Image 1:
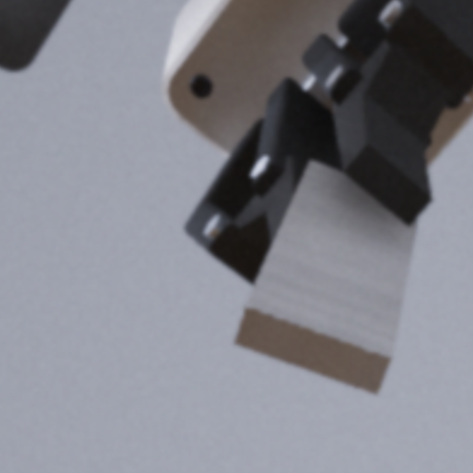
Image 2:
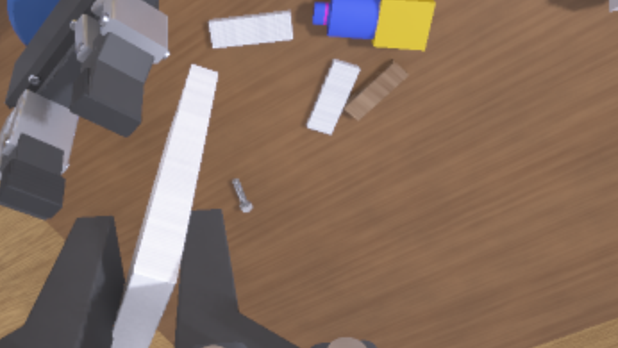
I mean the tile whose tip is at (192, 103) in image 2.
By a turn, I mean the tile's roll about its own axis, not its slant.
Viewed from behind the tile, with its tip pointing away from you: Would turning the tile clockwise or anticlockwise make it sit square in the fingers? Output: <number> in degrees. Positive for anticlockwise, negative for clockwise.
+21
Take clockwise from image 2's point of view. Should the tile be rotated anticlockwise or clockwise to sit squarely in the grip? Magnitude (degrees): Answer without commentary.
anticlockwise, 21°
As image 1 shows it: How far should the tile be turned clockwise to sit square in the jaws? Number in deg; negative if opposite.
+21
